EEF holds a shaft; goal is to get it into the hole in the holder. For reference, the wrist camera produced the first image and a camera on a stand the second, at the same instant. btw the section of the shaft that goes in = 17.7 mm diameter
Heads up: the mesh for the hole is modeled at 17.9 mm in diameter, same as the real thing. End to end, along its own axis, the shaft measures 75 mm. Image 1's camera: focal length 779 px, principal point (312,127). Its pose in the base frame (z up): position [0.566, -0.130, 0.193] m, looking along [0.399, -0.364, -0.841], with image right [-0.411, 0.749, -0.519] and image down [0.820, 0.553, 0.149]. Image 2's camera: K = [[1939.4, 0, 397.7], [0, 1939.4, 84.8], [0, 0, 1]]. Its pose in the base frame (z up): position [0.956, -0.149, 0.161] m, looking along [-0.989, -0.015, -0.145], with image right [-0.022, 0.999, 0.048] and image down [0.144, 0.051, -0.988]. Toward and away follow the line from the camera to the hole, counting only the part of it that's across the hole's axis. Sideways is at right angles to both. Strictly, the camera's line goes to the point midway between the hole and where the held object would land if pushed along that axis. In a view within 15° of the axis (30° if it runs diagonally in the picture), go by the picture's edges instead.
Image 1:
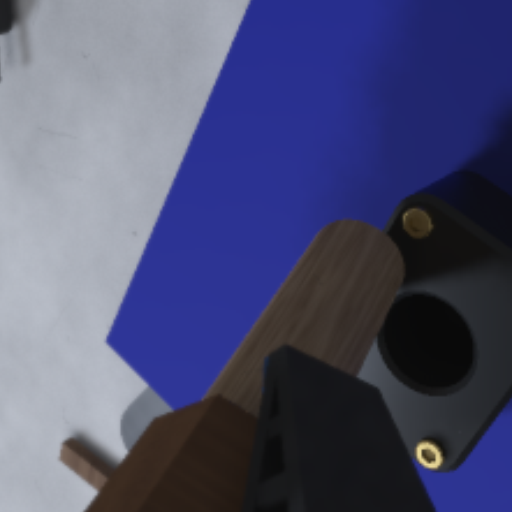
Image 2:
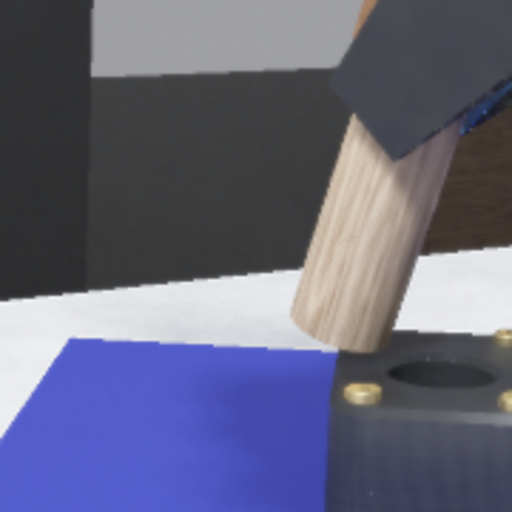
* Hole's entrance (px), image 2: (441,370)
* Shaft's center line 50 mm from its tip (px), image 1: (232,476)
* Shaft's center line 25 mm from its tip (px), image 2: (383,193)
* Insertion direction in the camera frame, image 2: [-0.05, 0.99, 0.15]
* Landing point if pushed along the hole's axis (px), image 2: (338,352)
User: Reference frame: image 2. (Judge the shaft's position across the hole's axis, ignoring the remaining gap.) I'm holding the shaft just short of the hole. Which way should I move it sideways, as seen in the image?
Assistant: Right.
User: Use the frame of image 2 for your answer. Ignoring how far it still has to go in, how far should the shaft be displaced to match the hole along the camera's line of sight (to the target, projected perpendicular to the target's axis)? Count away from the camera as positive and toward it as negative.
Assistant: -8 mm
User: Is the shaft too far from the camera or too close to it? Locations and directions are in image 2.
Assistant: Too far from the camera, by 8 mm.
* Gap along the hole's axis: 5 mm
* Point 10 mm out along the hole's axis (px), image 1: (401,366)
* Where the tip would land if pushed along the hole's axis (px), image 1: (368,254)
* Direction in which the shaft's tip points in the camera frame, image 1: [0.37, -0.41, 0.84]
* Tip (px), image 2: (340,325)
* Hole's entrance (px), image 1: (425,343)
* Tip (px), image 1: (357,261)
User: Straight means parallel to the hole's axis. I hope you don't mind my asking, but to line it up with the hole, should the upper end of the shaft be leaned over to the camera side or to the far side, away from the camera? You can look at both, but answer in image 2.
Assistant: Far side
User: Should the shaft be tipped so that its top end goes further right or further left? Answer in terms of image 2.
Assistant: left
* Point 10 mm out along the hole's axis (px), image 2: (445,311)
